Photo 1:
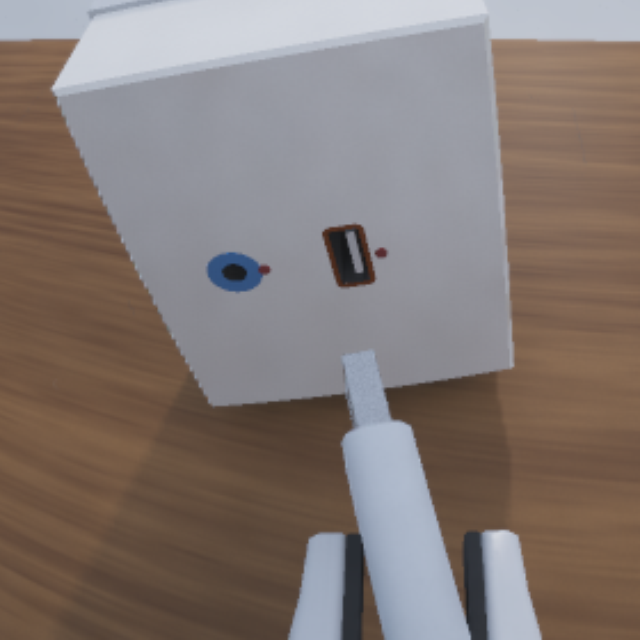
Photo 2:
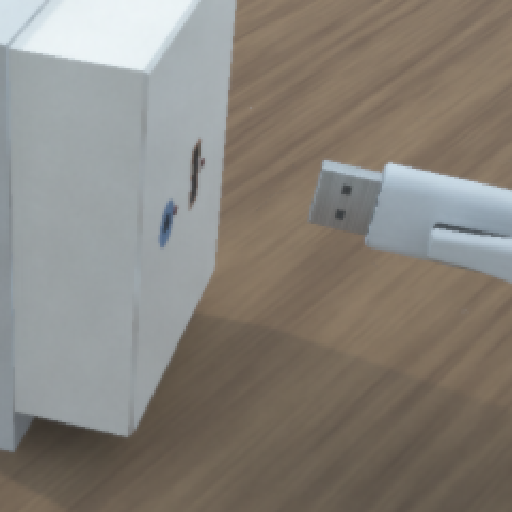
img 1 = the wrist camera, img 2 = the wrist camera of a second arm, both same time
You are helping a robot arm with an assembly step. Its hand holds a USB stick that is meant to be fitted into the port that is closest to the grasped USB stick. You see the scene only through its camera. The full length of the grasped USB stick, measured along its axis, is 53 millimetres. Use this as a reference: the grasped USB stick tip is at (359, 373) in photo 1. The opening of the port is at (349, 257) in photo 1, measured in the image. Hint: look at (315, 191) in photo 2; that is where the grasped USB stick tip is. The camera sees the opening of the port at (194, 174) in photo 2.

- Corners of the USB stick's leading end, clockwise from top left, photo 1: (340, 354), (373, 348), (376, 390), (346, 395)
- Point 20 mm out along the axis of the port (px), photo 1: (353, 353)
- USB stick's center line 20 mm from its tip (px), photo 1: (390, 502)
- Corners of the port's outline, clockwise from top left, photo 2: (199, 141), (196, 195), (189, 207), (193, 152)
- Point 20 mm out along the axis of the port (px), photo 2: (292, 192)
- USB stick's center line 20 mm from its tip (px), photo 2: (415, 213)
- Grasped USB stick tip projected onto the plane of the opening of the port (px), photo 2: (195, 169)
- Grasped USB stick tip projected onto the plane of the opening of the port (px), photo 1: (353, 253)
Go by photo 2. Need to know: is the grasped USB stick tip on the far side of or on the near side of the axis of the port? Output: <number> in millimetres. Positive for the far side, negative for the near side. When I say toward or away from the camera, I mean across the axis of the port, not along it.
0
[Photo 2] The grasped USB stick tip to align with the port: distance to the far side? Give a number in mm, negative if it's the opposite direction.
0
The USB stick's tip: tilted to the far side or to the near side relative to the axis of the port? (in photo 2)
Near side
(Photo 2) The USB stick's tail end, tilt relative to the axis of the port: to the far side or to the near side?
Far side
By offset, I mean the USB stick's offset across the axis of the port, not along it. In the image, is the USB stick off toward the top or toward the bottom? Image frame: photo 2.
Top
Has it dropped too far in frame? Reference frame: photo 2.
No
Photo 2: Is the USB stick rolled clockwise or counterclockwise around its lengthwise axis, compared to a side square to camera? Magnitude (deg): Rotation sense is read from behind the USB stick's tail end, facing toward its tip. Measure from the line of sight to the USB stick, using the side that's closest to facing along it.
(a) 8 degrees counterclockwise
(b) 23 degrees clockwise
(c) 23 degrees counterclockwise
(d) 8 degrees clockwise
c
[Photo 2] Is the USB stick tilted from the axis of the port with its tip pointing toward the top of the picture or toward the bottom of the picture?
Up
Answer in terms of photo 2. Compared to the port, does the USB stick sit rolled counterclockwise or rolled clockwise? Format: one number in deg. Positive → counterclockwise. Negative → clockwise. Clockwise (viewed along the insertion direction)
-7
